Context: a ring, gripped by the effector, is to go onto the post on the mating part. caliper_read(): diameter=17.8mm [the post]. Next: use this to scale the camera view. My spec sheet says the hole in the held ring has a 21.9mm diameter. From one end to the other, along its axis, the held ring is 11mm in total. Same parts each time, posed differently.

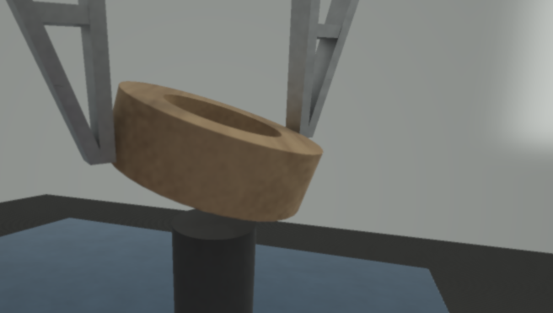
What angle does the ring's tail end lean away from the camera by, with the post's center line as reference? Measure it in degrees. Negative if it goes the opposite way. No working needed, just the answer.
-2
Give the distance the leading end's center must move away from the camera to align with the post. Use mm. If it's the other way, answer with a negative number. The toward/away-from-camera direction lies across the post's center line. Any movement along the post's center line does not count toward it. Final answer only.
5.8

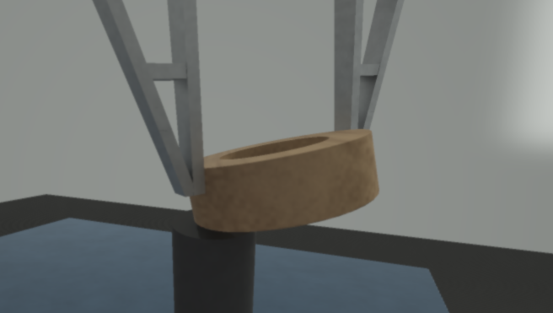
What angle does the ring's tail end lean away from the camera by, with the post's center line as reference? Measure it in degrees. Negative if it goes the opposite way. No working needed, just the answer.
7

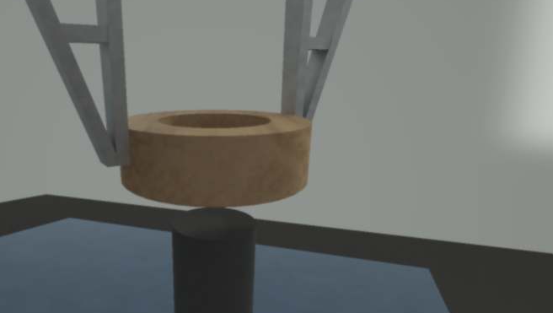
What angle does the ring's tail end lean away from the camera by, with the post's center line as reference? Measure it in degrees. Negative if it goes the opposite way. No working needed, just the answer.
0
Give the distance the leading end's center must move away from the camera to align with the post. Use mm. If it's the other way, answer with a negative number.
0.0

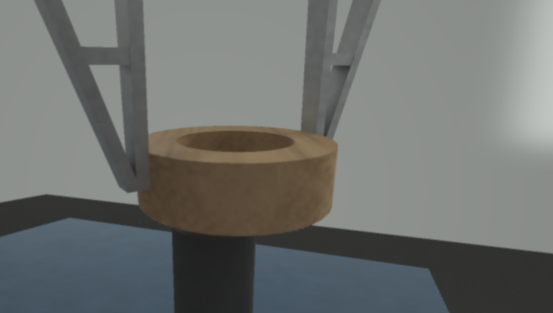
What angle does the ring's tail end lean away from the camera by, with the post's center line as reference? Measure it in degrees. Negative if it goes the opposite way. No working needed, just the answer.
0
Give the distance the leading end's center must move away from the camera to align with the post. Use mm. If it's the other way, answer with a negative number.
3.6

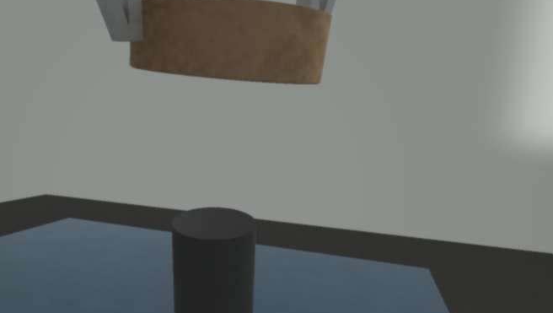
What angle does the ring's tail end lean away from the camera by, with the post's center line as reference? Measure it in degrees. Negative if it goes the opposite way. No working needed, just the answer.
-2
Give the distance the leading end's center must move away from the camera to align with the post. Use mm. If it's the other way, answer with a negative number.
-4.3

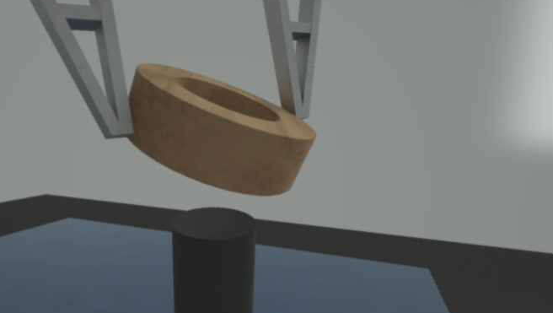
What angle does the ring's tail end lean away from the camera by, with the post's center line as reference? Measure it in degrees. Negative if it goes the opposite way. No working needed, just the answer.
-7
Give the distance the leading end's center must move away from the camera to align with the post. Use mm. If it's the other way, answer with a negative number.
-3.5

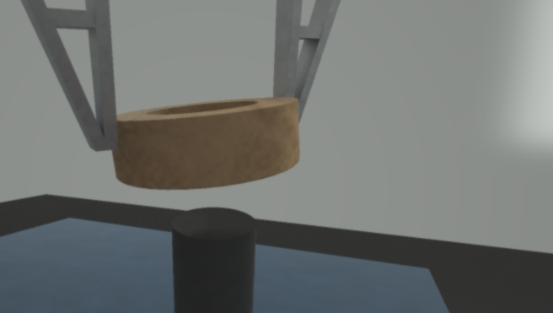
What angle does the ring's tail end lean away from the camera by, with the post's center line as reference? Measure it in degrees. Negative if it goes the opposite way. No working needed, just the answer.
2
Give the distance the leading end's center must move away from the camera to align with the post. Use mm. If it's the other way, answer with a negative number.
-1.4

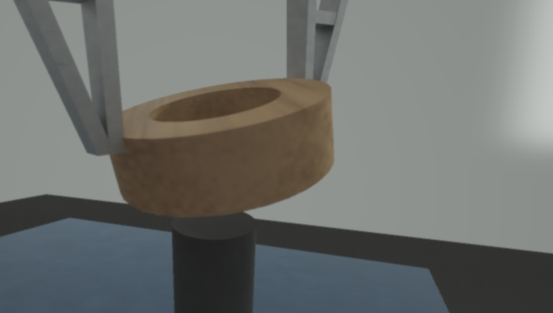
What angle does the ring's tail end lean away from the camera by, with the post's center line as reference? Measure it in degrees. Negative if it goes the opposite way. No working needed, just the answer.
-6
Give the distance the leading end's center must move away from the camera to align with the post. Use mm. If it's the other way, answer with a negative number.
9.3
